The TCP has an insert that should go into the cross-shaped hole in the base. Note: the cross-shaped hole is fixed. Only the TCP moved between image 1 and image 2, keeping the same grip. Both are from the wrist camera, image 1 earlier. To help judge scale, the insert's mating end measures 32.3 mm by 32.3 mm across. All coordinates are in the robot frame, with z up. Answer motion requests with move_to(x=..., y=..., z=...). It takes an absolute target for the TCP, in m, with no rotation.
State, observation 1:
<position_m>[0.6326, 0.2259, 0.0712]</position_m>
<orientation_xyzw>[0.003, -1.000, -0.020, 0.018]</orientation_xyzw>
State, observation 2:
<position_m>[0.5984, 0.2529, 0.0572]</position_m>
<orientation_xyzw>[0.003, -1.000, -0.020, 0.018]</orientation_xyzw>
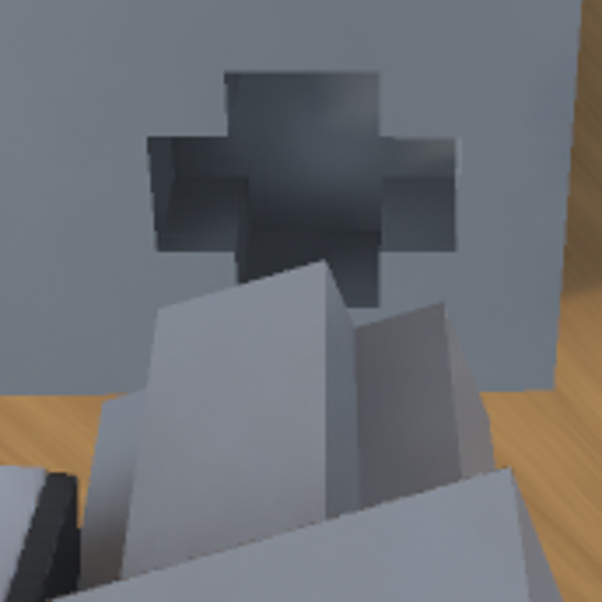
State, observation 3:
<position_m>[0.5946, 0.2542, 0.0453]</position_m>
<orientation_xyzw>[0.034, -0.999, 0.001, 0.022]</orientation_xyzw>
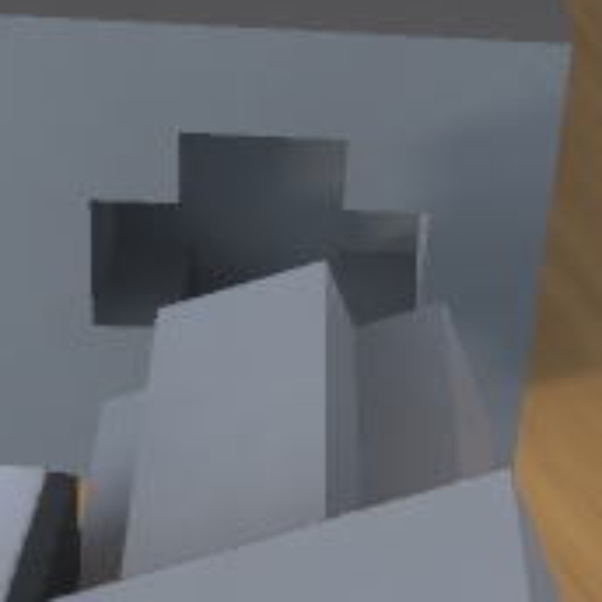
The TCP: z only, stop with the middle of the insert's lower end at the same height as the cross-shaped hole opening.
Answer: move_to(x=0.5946, y=0.2542, z=0.0331)

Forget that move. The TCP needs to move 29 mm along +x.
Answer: move_to(x=0.6236, y=0.2542, z=0.0453)

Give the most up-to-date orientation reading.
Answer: [0.034, -0.999, 0.001, 0.022]

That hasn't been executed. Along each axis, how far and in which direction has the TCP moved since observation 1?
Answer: [-0.0380, 0.0283, -0.0259]
